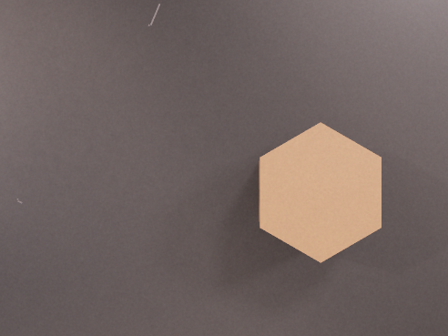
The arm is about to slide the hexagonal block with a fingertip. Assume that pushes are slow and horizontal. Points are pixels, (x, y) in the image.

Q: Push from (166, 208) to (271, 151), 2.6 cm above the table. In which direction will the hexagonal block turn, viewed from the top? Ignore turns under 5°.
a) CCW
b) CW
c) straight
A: b
